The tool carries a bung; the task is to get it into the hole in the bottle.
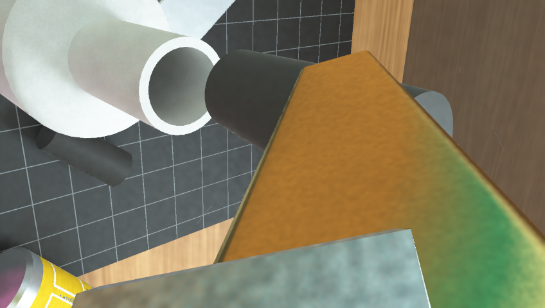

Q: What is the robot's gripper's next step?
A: Move the bung 3.7 mm down in the image and 5.3 mm away from the camera. Then guide it straight in.
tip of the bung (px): x=237, y=89
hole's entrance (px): x=184, y=87
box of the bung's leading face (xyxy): [204, 49, 267, 127]
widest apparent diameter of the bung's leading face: 80 px
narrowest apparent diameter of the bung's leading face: 60 px
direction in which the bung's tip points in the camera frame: [-0.66, -0.32, 0.68]
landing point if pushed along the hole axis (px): x=172, y=67
